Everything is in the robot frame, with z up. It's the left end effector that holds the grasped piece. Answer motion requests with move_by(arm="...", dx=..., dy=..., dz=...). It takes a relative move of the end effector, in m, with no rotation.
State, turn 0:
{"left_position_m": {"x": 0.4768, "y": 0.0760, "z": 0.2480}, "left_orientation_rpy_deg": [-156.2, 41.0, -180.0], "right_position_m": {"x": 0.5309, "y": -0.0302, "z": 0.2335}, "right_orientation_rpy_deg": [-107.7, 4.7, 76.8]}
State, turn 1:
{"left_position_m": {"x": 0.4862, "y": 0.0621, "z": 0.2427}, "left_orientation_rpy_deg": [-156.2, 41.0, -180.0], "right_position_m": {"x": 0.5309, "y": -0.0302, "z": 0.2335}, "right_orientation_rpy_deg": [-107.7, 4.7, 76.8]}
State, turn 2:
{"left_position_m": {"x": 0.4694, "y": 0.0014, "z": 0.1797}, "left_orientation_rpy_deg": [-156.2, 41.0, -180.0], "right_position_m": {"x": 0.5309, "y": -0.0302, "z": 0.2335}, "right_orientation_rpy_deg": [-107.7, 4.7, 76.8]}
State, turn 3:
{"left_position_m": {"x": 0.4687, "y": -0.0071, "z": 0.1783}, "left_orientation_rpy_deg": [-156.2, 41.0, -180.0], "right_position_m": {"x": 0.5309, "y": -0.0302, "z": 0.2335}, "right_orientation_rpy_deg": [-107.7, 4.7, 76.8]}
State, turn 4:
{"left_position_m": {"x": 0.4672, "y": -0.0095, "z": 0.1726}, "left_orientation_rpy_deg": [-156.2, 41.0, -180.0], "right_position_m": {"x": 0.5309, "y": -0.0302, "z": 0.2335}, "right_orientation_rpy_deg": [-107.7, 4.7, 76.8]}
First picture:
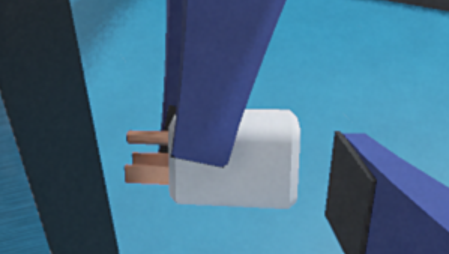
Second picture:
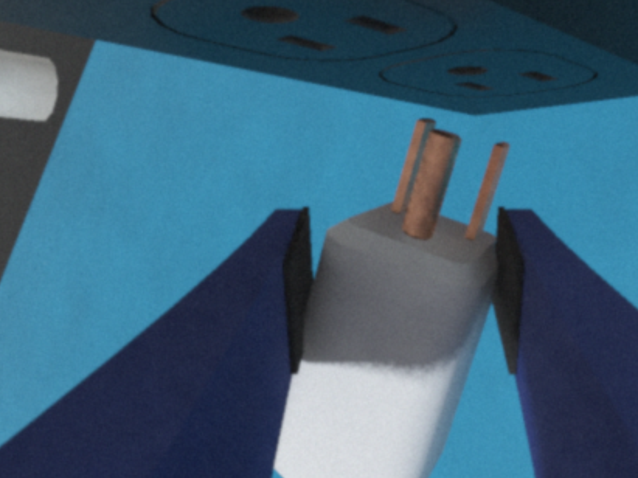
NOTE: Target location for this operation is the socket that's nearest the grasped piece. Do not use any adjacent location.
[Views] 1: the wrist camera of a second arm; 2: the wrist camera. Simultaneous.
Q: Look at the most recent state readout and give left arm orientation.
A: [-156.2, 41.0, -180.0]
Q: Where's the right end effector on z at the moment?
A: 0.2335 m
